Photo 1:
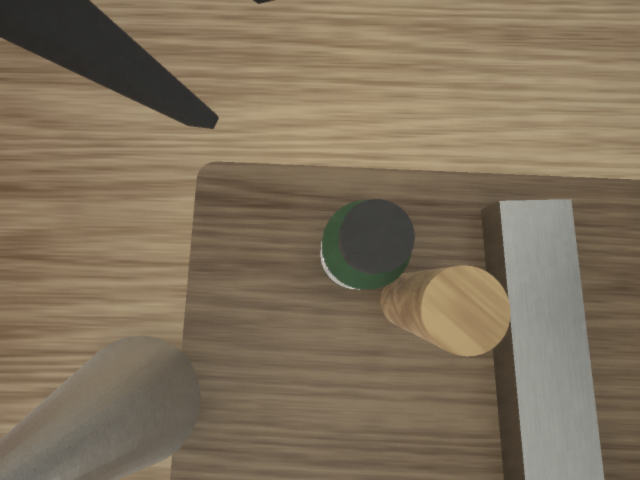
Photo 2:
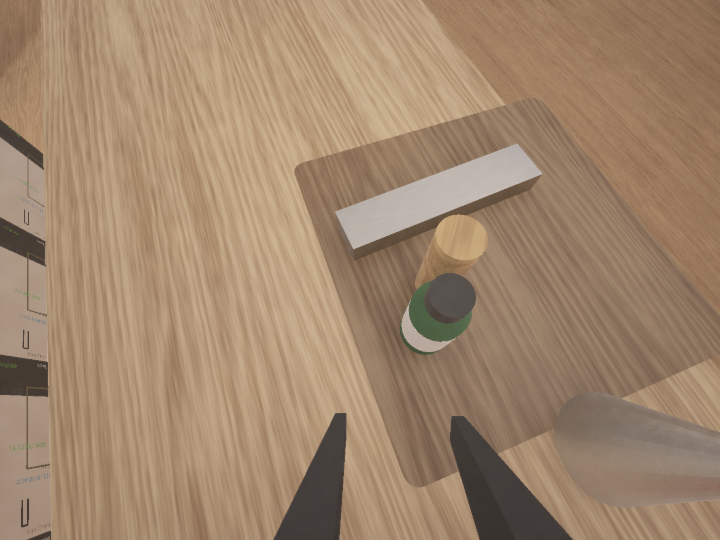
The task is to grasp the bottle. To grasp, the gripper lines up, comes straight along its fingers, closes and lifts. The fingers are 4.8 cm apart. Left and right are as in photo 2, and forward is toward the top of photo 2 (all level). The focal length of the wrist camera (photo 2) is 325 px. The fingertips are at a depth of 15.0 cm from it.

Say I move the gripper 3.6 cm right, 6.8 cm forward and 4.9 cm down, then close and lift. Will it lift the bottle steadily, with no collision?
Yes.
